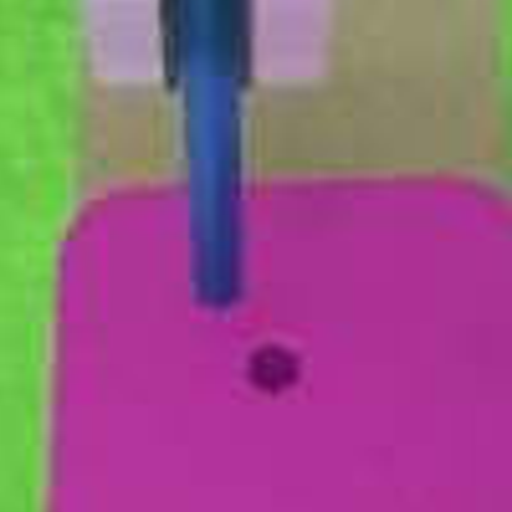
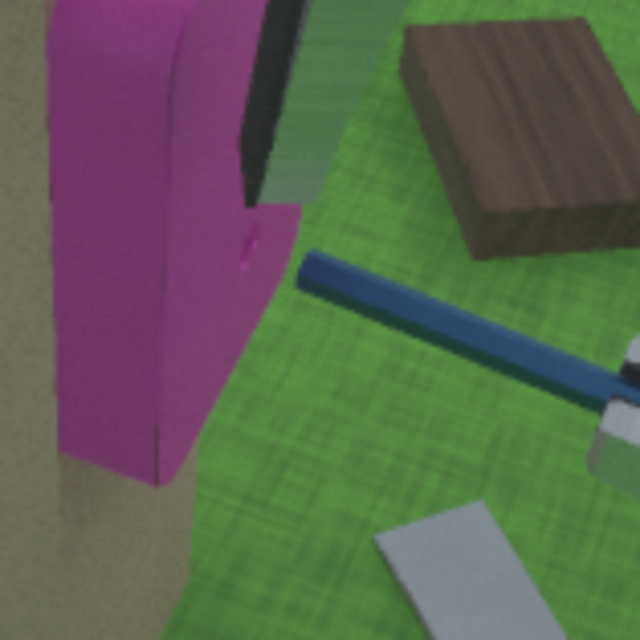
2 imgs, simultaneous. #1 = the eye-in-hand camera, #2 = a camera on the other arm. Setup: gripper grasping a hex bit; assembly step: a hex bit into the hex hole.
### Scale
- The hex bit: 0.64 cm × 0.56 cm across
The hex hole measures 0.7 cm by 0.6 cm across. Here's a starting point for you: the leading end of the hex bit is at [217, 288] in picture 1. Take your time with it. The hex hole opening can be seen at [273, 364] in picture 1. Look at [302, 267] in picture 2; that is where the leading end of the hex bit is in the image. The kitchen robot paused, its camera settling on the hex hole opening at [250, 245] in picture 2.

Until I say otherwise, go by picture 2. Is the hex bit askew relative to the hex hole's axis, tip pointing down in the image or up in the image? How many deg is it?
Up, 5°

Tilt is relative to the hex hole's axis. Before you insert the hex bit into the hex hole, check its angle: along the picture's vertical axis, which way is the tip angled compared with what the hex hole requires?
Up

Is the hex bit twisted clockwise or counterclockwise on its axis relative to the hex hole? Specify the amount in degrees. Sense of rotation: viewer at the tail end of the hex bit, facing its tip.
Counterclockwise, 3°

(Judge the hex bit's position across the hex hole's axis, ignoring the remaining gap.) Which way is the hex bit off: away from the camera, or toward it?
away

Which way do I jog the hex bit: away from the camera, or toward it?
toward
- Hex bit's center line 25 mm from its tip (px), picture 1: [214, 180]
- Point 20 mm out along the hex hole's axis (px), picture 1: [265, 298]
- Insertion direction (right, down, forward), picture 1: [0.00, 0.45, 0.89]
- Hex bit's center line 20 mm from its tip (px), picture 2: [430, 320]
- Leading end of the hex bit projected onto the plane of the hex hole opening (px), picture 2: [261, 255]
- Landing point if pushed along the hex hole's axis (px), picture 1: [221, 308]
